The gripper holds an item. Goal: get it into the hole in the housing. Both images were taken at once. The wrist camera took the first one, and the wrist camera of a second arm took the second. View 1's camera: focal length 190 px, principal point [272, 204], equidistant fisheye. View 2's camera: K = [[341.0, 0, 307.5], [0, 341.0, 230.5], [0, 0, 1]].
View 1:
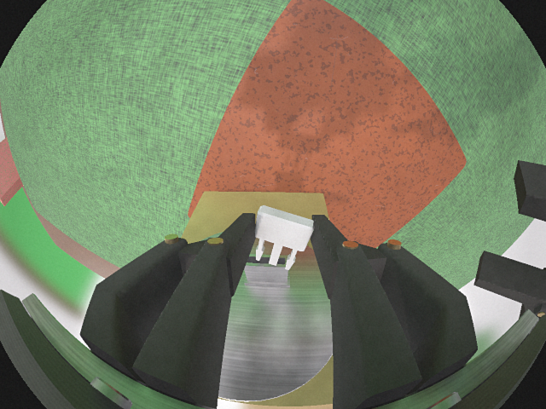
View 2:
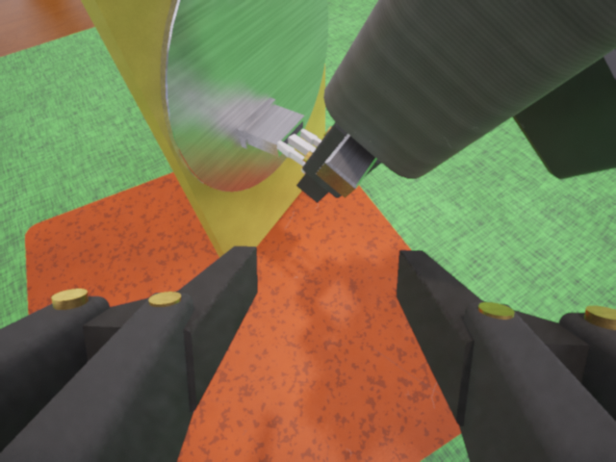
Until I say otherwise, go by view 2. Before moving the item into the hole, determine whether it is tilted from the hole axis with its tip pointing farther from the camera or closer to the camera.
Farther
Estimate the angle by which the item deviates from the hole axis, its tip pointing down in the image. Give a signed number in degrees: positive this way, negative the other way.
-10
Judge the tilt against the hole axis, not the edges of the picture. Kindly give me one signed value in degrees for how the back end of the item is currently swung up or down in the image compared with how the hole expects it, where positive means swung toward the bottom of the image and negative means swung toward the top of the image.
+10°
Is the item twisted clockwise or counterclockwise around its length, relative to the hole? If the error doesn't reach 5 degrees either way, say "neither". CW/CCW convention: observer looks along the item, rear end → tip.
Clockwise
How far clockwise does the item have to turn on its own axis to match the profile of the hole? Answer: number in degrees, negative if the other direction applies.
-12
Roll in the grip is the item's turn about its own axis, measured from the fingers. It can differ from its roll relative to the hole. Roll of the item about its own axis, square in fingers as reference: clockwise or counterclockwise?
Clockwise
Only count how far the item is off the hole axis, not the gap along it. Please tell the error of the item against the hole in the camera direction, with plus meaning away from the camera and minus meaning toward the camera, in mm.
-5.0 mm
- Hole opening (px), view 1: [266, 260]
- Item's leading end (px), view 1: [273, 262]
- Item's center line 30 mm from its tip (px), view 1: [283, 227]
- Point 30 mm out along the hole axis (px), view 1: [263, 227]
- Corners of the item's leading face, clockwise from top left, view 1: [257, 254], [290, 264], [288, 270], [255, 259]
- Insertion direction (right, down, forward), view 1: [0.02, 0.76, 0.65]
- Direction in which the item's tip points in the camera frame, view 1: [-0.17, 0.77, 0.62]
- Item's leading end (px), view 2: [290, 138]
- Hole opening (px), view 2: [291, 136]
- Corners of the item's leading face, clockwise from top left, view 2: [277, 142], [303, 128], [302, 135], [276, 148]
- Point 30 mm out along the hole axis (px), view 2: [339, 154]
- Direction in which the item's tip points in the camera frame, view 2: [-0.73, -0.57, 0.37]
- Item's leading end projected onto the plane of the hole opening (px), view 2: [286, 137]
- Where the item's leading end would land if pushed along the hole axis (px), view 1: [273, 264]
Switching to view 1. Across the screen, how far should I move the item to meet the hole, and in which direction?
4.1 mm to the left
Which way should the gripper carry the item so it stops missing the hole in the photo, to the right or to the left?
It should carry it to the left.
